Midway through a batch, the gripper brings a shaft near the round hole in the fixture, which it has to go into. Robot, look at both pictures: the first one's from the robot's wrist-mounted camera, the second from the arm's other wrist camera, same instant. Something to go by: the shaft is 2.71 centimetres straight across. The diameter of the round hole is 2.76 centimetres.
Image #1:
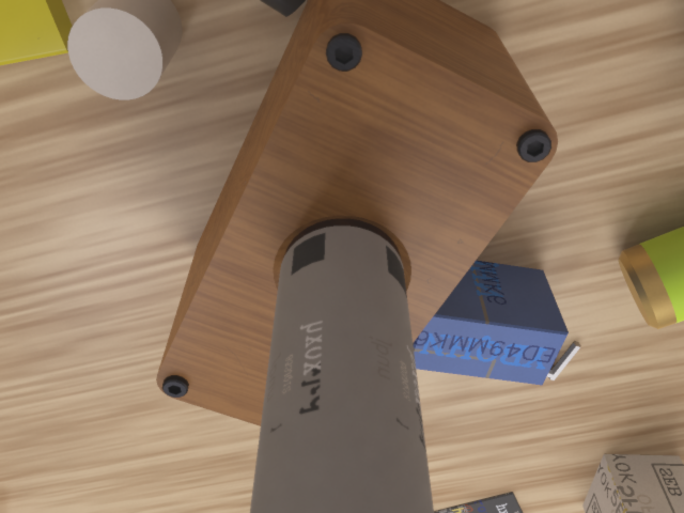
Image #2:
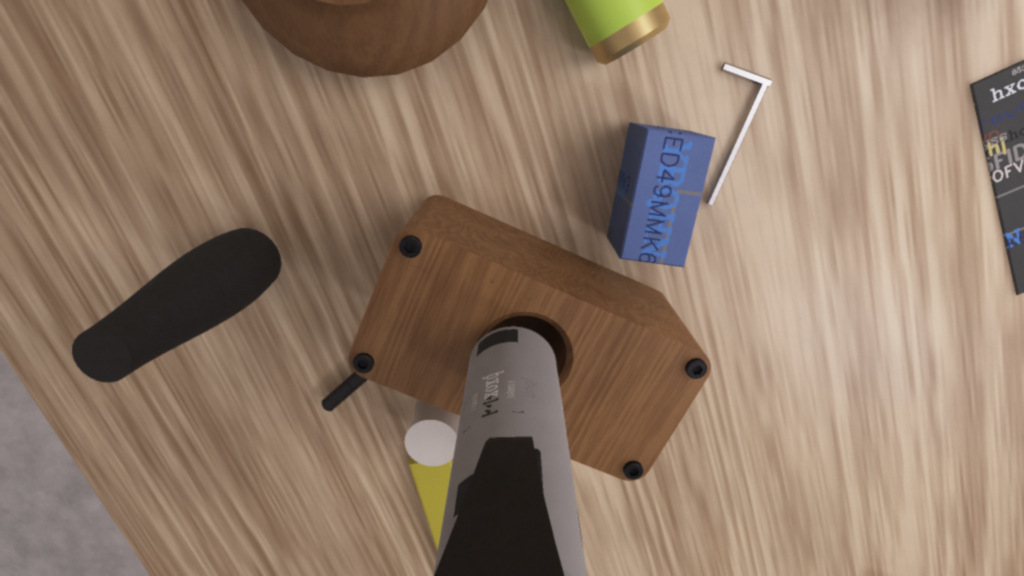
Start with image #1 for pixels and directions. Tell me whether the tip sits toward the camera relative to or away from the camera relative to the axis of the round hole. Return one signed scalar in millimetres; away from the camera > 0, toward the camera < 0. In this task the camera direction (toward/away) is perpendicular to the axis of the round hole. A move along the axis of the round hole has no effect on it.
-3.6
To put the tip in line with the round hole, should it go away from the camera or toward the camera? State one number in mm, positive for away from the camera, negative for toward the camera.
3.6
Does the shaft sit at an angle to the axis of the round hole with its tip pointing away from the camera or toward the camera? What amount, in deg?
0.0°
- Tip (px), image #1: (342, 277)
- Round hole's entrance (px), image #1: (342, 274)
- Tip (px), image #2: (512, 366)
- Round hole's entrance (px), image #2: (523, 357)
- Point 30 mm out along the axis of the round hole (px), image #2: (525, 405)
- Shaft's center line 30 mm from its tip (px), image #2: (512, 418)
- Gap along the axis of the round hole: 6.1 mm
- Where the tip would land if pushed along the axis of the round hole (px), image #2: (512, 358)
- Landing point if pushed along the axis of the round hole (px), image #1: (342, 261)
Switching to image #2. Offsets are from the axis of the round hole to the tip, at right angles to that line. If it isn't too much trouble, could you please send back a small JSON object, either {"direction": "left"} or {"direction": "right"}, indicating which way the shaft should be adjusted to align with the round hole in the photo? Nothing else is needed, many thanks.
{"direction": "right"}
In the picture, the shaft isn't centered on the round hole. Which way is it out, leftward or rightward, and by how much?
Leftward, 3.6 mm
